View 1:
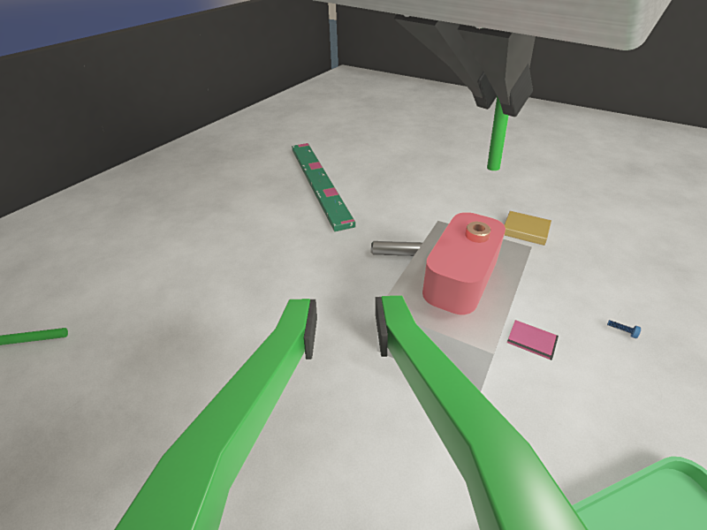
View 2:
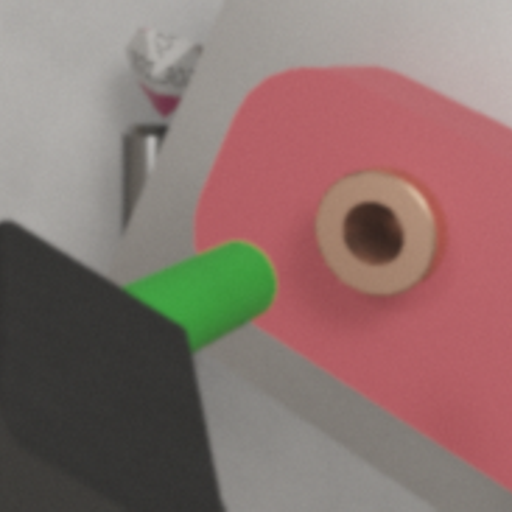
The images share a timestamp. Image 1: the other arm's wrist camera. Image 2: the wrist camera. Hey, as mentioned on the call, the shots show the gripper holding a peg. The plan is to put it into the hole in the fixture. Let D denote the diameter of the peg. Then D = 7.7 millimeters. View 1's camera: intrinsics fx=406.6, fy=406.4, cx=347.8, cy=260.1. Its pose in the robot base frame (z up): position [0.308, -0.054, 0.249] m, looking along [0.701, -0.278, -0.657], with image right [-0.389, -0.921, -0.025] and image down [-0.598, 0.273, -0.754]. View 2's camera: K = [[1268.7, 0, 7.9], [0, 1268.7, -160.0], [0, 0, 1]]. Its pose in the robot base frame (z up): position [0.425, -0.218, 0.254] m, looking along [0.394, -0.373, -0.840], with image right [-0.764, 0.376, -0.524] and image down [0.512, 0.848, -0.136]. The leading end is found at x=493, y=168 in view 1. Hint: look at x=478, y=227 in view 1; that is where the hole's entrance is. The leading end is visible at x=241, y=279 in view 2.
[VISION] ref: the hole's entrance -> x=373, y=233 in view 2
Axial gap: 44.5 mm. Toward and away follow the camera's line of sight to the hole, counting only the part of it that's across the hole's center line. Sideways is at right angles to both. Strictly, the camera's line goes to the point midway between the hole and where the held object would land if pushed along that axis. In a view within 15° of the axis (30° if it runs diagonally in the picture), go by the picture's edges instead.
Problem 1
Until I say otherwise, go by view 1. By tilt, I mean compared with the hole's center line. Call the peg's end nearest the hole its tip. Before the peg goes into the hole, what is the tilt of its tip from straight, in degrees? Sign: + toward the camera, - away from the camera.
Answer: +2°
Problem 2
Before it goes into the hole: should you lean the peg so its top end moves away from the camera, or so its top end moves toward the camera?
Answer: toward
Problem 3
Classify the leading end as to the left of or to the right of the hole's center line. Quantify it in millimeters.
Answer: 0 mm
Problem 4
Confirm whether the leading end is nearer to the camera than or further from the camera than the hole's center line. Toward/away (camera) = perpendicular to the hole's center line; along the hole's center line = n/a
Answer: further
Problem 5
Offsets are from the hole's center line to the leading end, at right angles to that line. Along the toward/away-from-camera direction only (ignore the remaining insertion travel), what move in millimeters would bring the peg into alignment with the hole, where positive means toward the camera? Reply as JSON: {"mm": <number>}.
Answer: {"mm": 1}
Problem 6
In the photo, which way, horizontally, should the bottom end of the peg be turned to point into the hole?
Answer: Left
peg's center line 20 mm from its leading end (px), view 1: x=498, y=136
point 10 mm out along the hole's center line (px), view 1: x=481, y=215
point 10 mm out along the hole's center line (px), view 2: x=350, y=243
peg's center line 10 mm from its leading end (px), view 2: x=197, y=301
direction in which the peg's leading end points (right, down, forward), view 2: [0.57, 0.08, 0.82]
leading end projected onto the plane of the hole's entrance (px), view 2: x=366, y=227
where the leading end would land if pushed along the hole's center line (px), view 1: x=479, y=227
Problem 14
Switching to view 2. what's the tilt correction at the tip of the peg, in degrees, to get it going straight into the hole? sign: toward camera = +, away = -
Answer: -4°
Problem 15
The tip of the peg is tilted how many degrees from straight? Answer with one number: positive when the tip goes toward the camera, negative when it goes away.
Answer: +4°
